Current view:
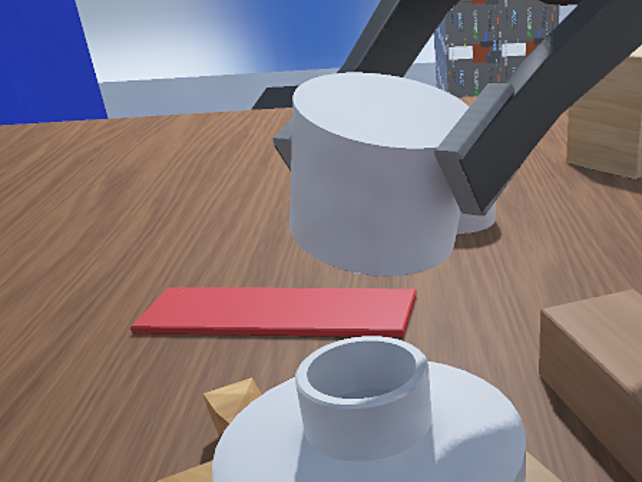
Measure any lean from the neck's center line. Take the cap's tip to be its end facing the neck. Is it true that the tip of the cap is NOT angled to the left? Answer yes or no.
no
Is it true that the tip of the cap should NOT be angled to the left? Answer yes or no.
yes
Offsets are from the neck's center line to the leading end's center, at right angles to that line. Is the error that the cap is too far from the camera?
Yes
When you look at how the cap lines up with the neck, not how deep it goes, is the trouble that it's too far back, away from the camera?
Yes
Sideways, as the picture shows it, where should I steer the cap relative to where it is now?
Further left
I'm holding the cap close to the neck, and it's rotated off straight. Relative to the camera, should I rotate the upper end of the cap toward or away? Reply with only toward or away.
away
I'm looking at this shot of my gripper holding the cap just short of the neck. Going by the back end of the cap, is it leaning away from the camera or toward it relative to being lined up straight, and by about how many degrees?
Toward the camera, 9.7°
